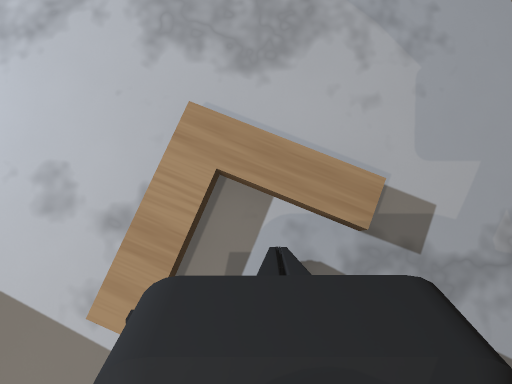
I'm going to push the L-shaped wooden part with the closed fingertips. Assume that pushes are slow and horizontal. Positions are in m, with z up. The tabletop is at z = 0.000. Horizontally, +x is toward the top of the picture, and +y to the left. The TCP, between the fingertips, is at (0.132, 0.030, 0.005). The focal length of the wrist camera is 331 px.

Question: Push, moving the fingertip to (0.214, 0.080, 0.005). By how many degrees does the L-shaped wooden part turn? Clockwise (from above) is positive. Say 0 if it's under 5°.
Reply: -23

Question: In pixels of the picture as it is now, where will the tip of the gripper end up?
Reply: (180, 96)

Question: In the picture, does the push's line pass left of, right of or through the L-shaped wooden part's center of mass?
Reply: Right of it
